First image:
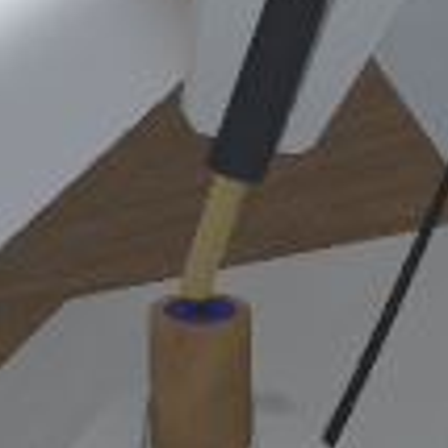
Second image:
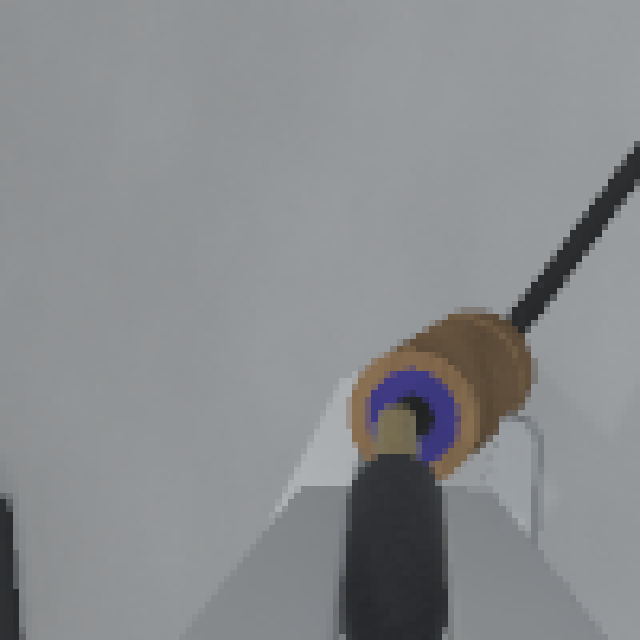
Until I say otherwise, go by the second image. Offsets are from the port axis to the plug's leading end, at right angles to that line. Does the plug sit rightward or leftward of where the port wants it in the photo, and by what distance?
Leftward, 1.0 mm
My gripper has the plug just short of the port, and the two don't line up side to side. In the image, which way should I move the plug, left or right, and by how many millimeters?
Right, 1.0 mm
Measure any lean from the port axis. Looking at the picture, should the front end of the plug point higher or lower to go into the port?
lower
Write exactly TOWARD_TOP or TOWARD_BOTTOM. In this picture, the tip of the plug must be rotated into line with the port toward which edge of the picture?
TOWARD_BOTTOM
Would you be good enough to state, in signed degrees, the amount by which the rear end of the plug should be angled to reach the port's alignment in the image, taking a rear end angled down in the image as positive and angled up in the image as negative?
-8.4°
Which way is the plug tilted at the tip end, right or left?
Left
